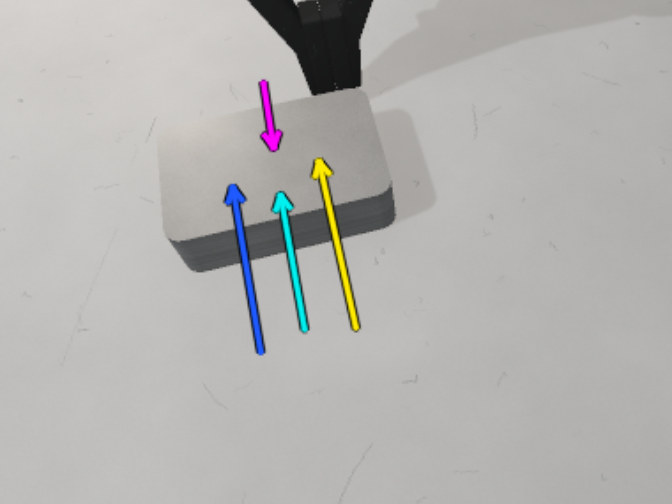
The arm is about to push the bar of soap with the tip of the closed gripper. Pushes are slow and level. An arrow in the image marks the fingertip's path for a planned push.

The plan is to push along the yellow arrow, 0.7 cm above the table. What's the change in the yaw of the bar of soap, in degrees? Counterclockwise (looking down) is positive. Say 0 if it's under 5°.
25
